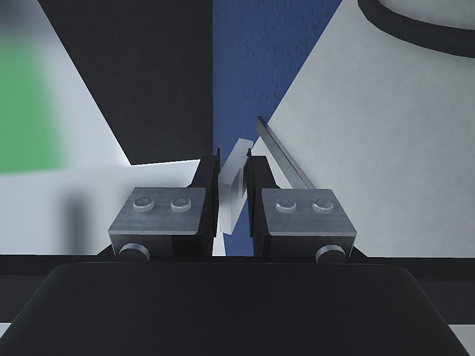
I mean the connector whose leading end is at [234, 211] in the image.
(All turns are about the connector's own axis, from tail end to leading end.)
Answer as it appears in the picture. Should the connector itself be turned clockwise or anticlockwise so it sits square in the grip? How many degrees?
18.8° anticlockwise
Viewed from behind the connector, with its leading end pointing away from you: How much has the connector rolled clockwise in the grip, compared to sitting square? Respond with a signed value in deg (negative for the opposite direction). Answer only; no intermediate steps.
18.8
